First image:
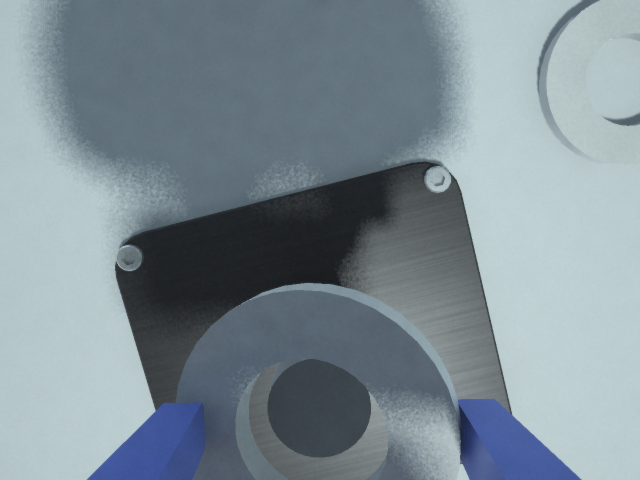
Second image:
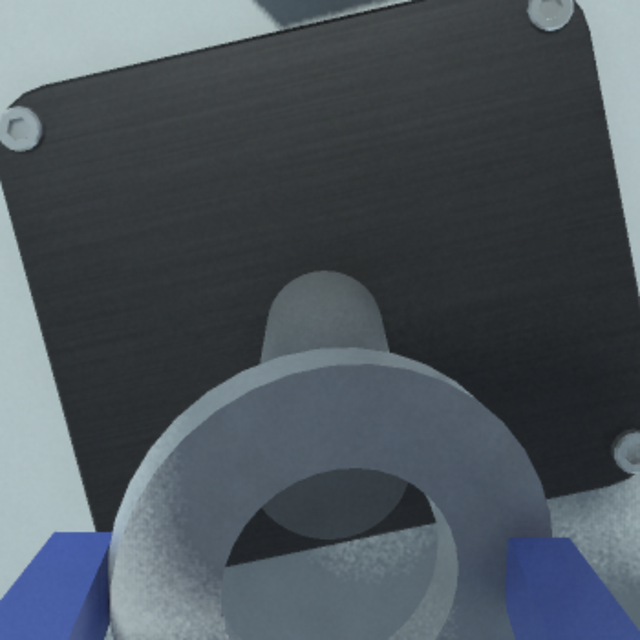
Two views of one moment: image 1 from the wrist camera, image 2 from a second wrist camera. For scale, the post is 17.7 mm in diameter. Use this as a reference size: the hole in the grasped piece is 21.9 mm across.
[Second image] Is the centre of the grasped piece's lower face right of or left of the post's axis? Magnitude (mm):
0.3 mm left

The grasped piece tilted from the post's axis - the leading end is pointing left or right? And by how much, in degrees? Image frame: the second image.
14 deg left

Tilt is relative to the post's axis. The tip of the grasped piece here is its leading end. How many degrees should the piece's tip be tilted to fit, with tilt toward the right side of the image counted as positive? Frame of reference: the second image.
14°

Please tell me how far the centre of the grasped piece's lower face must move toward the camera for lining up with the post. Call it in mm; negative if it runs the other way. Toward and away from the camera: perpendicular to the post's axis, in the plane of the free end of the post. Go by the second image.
3.9

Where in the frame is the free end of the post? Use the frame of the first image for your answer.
(319, 408)

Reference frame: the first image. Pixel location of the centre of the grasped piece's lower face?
(318, 419)

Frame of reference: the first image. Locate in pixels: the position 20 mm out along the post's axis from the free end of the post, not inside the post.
(317, 465)

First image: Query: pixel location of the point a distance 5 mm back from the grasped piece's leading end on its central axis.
(309, 434)

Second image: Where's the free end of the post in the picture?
(328, 460)

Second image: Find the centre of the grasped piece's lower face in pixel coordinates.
(327, 557)

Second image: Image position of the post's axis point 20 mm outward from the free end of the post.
(330, 549)

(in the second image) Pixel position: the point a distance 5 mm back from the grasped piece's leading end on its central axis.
(341, 583)

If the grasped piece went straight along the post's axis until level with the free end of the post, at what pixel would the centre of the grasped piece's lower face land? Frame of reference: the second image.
(326, 495)

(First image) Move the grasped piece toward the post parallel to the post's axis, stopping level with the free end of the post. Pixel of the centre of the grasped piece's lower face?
(319, 386)

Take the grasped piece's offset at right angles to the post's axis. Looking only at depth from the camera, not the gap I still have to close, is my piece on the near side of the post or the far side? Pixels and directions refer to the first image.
It's on the near side.

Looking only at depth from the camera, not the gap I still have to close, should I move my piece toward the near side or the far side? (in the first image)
Toward the far side.

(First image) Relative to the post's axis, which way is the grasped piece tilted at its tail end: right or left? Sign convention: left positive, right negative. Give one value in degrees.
14

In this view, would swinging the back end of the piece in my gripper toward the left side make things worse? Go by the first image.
Yes
